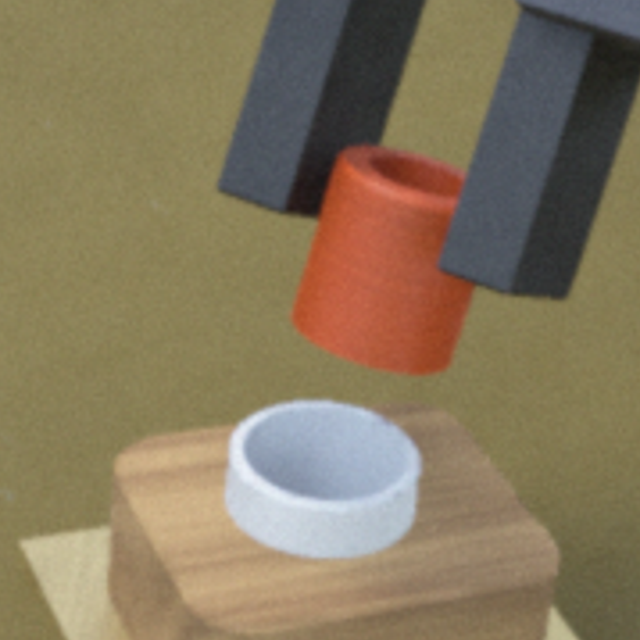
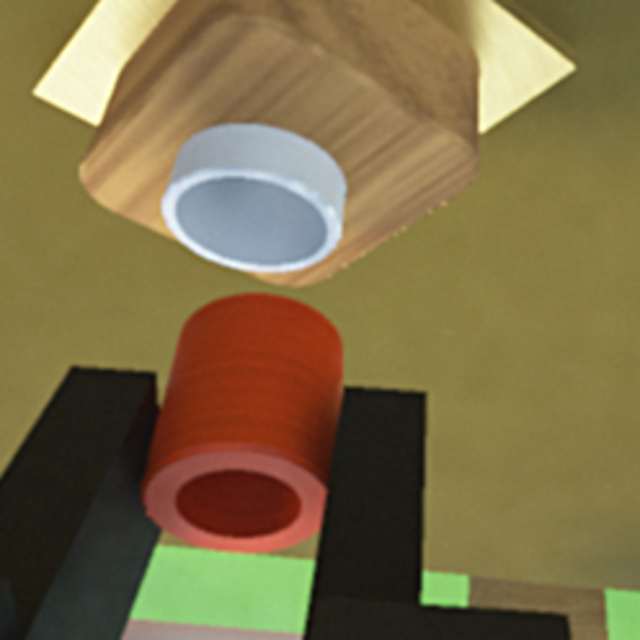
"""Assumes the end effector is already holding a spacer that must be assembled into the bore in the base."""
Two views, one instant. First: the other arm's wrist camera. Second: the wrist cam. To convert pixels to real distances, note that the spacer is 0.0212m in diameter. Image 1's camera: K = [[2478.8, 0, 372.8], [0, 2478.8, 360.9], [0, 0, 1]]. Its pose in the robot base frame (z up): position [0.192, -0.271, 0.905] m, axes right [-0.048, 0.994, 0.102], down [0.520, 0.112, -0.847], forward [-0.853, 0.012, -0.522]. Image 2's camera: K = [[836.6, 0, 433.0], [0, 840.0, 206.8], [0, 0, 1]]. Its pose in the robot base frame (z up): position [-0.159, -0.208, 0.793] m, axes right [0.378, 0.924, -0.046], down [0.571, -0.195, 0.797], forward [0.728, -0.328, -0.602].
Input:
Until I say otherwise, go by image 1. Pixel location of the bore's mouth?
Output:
x=325, y=452

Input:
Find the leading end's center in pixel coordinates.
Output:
x=371, y=337

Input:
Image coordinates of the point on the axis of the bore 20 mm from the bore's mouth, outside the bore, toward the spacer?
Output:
x=339, y=322

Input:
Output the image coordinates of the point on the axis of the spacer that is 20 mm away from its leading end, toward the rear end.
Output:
x=416, y=192

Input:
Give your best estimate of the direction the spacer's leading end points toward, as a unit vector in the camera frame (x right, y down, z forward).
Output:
[-0.28, 0.90, 0.34]

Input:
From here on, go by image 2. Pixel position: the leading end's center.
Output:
x=262, y=351

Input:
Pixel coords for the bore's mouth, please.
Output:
x=251, y=224

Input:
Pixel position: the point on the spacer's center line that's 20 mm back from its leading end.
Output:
x=241, y=488

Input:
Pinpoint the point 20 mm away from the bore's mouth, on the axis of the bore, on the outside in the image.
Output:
x=224, y=350

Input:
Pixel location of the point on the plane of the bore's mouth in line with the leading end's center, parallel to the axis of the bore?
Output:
x=285, y=227

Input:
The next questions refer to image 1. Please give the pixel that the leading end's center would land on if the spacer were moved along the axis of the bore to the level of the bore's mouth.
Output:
x=356, y=465

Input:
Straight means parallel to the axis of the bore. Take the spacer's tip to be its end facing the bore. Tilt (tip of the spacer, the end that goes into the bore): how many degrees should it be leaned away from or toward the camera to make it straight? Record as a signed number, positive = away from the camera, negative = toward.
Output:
11°

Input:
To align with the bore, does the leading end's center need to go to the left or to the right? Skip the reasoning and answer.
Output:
Left

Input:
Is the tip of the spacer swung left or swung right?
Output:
It's swung left.

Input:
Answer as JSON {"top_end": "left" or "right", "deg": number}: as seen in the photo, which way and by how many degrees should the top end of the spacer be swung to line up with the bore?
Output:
{"top_end": "left", "deg": 10}

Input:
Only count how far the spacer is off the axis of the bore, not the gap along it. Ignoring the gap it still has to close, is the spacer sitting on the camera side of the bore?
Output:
Yes
